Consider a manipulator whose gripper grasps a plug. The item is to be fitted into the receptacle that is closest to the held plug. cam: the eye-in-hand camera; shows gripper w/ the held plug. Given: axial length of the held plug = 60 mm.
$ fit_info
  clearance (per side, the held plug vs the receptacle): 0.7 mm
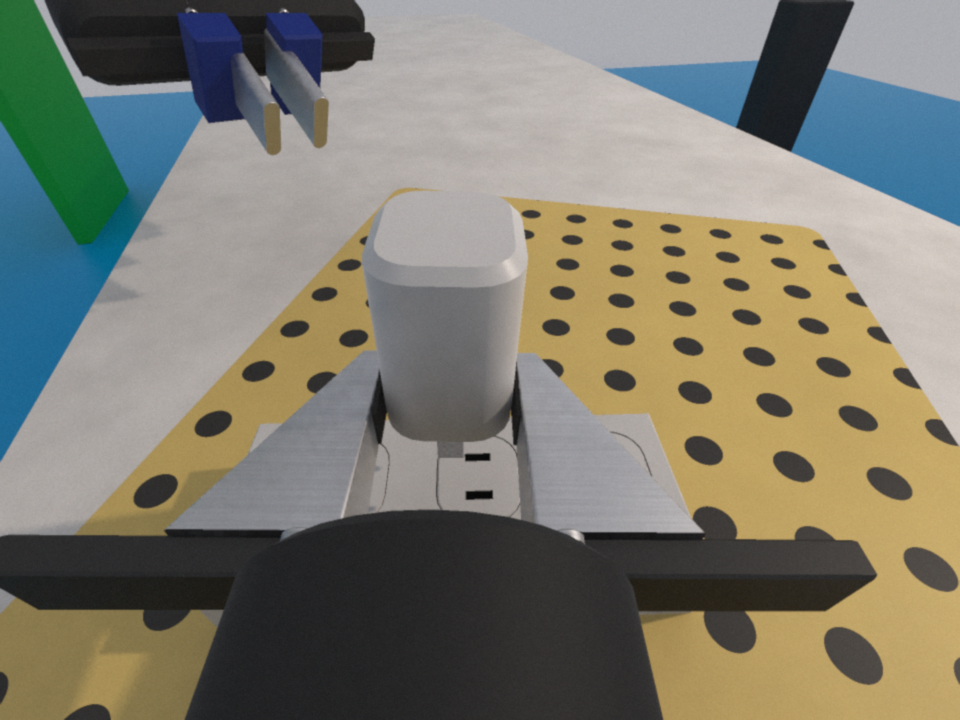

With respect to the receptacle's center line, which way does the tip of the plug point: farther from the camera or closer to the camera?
Farther

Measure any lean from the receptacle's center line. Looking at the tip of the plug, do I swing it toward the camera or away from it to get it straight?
Toward

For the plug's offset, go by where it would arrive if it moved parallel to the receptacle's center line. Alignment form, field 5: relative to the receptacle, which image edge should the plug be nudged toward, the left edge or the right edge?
Right edge

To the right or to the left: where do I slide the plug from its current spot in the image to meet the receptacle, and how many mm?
To the right, 7.0 mm

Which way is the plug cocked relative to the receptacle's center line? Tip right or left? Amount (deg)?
1° left
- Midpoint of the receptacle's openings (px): (478, 475)
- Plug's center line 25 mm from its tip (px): (450, 367)
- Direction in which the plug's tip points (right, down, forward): [-0.03, 0.72, 0.69]
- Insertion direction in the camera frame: [0.00, 0.75, 0.67]
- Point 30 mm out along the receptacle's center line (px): (478, 403)
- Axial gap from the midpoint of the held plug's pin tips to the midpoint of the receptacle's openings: 18.1 mm
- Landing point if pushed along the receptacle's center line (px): (454, 476)
